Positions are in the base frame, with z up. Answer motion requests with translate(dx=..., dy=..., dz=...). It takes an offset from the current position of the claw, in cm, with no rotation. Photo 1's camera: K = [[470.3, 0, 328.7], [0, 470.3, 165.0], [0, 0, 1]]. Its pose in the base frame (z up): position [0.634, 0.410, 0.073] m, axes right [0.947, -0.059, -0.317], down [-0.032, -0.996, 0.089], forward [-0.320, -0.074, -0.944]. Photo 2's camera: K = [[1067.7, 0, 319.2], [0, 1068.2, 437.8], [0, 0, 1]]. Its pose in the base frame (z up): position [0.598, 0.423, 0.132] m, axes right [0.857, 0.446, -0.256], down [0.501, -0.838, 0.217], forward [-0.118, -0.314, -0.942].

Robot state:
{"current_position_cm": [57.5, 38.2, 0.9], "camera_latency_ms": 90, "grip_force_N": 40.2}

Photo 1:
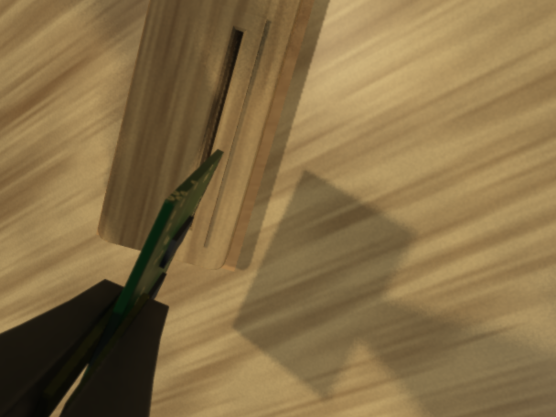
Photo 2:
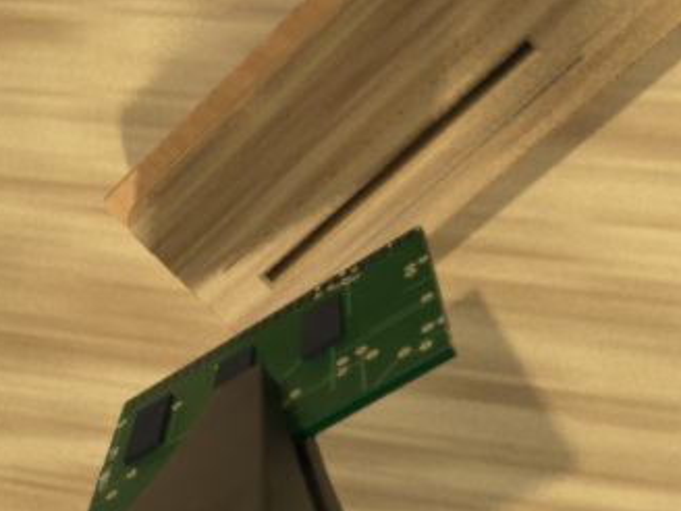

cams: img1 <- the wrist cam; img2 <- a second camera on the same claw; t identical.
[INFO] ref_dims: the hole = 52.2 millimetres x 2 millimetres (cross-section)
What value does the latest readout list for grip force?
40.2 N

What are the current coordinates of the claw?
[57.5, 38.2, 0.9]

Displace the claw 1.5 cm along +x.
translate(dx=1.5, dy=0.0, dz=0.0)
